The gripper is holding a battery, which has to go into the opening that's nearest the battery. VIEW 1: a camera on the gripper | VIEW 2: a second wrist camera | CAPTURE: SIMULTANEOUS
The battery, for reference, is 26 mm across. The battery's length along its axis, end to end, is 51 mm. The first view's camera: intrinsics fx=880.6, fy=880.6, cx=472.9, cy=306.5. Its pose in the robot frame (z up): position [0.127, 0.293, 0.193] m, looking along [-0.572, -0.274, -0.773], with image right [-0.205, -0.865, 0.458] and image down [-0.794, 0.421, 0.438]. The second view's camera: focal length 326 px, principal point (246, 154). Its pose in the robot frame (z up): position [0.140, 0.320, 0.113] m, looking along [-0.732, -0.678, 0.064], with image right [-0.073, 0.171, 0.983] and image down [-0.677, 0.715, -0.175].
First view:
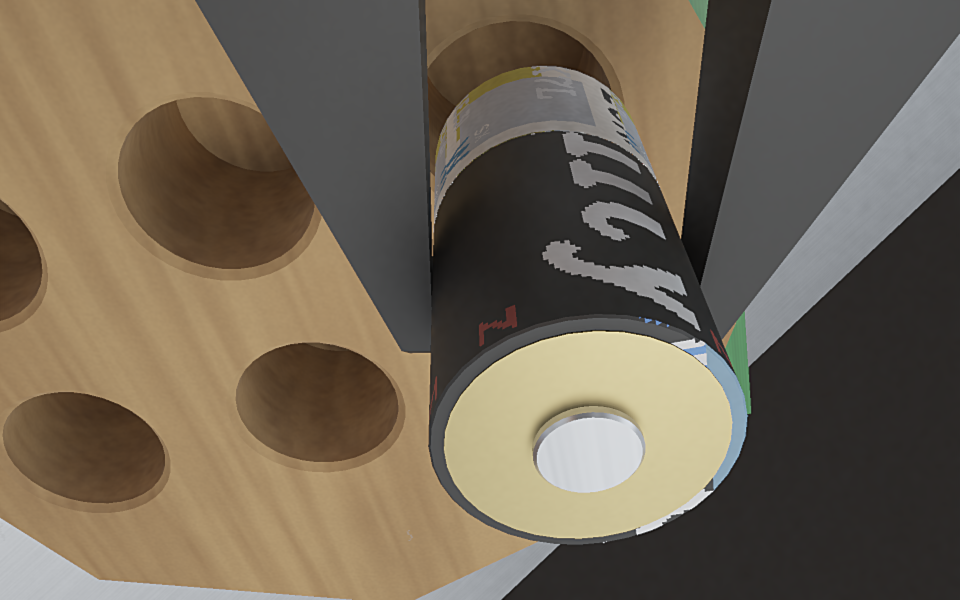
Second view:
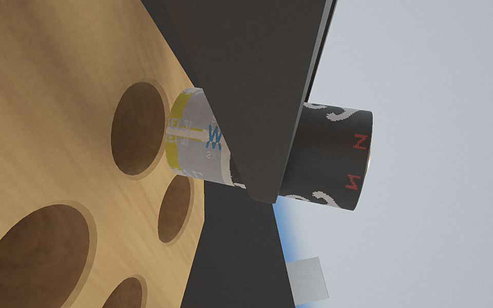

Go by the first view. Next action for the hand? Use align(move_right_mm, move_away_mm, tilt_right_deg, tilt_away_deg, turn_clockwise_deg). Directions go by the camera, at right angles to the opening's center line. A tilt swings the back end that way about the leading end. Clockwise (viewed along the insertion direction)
align(-2.2, 0.2, 0, 0, 0)
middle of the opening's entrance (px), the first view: (514, 125)
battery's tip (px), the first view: (537, 163)
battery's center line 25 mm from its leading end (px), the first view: (556, 273)
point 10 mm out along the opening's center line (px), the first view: (518, 158)
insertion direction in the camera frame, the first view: [-0.02, -0.59, 0.81]
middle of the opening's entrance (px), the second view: (144, 130)
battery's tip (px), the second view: (186, 131)
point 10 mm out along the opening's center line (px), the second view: (174, 135)
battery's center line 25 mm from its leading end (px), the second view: (268, 145)
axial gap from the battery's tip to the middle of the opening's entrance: 13 mm
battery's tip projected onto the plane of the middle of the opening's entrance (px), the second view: (148, 124)
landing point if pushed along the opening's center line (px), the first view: (529, 121)
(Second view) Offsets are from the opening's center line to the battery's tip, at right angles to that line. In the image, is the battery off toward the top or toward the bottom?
Top
